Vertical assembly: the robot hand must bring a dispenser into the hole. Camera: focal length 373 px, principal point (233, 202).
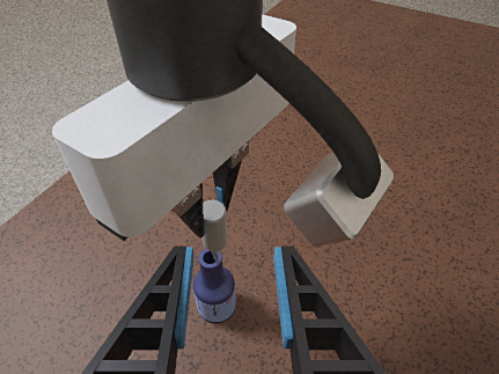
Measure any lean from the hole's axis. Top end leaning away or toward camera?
toward
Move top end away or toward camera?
away
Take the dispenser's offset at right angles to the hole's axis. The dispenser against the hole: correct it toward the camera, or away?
away
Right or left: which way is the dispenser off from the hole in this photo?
It's off to the right.
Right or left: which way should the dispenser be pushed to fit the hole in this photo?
It should be pushed to the left.
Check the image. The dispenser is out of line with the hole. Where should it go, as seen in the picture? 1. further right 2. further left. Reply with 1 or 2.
2
